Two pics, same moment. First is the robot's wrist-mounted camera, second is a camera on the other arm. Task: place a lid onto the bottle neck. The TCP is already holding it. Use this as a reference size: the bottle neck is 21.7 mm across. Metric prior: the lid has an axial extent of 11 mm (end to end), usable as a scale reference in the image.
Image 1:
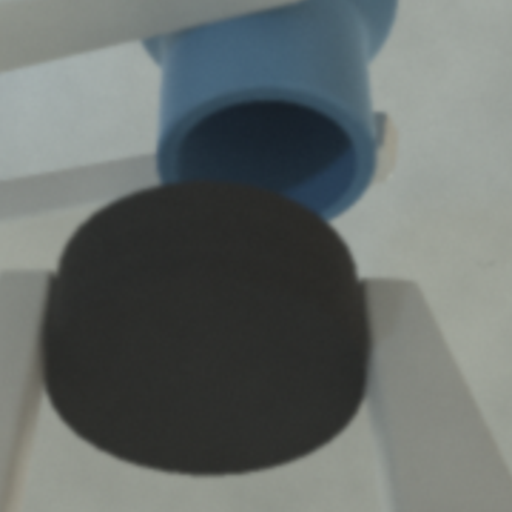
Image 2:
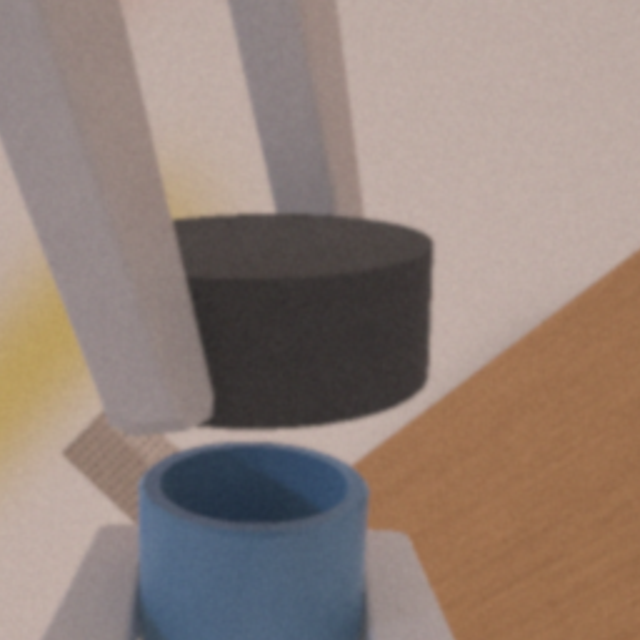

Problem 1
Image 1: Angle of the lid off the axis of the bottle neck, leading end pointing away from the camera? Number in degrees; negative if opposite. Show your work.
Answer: If it were straight, the lid would be seen about 51° from end-on
It's seen about 49° from end-on
Its back end leans 51 - 49 = 2° toward the camera, so its leading end points away from the camera
=> 2
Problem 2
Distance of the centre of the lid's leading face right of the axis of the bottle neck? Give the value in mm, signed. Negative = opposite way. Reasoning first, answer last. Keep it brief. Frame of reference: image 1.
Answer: Leading end at (207, 286), bottle neck at (266, 166)
Gap along the axis ≈ 12.6 mm
Pushed straight on, it lands at (209, 186)
Its miss has a component of 56.6 px left
Scale that way ≈ 10.17 px/mm
Offset = 56.6 / 10.17 = 5.6 mm
=> -5.6
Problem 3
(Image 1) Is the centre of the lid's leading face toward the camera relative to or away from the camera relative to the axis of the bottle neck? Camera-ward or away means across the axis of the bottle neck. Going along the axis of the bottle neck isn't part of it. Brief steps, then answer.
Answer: Image 1: leading end at (207, 286), bottle neck at (266, 166)
Image 2: leading end at (261, 375), bottle neck at (254, 482)
Let g be the gap along the axis, d the offset away from image 1's camera, and s the offset to the right in image 1
s ≈ -5.6 mm
In image 1 it looks 11.0 mm out along the axis: 0.72 g + 0.69 d + 0.02 s = 11.0
In image 2 it looks 9.0 mm out along the axis: 0.92 g - 0.16 d + 0.37 s = 9.0
Solving: g = 12.6 mm, d = 3.0 mm
=> Away
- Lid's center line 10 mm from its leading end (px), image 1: (205, 373)
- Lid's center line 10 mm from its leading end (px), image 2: (260, 257)
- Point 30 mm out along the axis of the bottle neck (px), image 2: (262, 153)
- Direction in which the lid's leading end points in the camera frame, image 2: [0.02, 0.94, 0.35]
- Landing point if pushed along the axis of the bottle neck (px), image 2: (258, 511)
